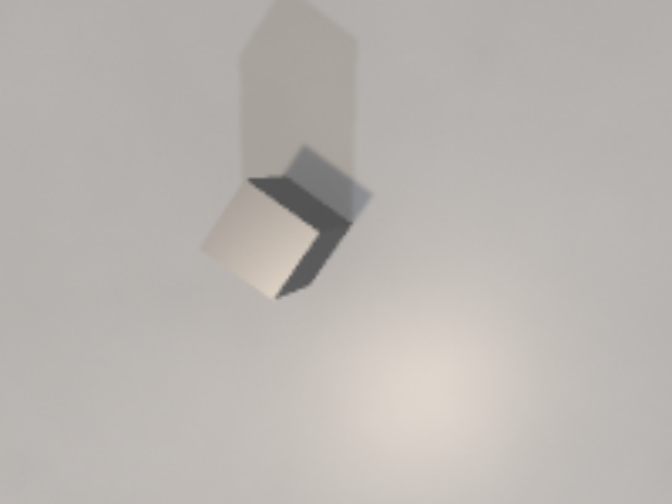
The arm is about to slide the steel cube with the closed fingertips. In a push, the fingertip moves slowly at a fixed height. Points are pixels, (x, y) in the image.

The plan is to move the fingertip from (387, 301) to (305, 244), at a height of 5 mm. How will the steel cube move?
It slides along with almost no turn.
